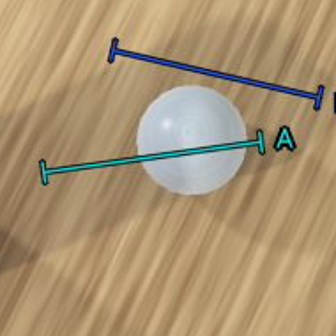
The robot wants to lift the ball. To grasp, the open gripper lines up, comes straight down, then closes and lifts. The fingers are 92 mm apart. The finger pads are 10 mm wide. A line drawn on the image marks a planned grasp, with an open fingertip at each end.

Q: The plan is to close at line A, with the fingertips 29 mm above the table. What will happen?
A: It's held firmly, and lifts cleanly.
